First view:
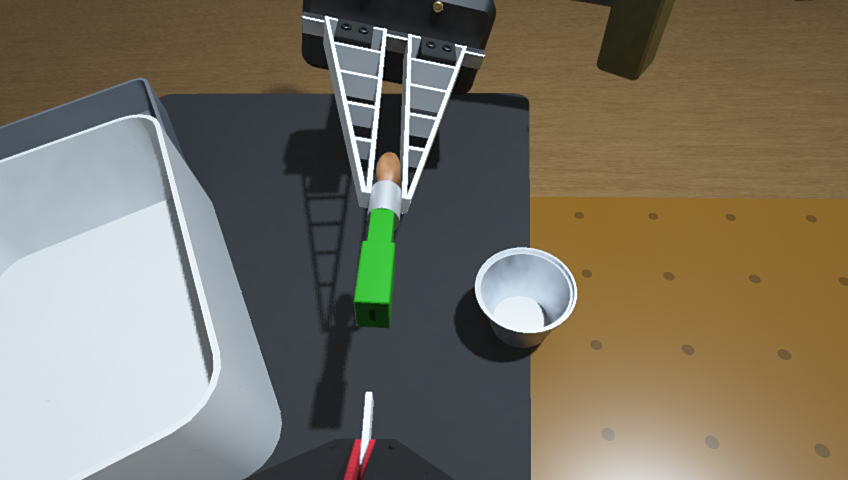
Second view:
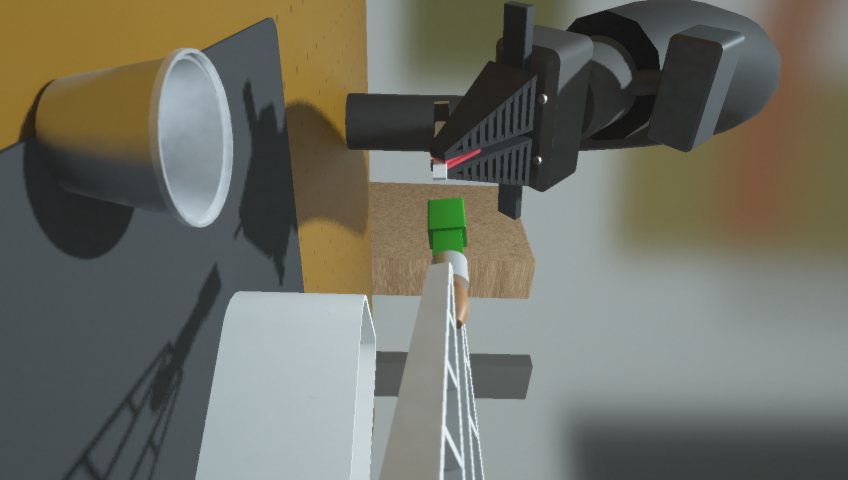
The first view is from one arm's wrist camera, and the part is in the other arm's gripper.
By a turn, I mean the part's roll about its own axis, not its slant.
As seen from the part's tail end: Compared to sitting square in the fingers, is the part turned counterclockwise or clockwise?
Clockwise

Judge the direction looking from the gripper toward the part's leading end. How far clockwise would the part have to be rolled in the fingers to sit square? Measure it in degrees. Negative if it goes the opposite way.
-10

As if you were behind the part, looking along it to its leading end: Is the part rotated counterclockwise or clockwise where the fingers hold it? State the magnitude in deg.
Clockwise, 10°
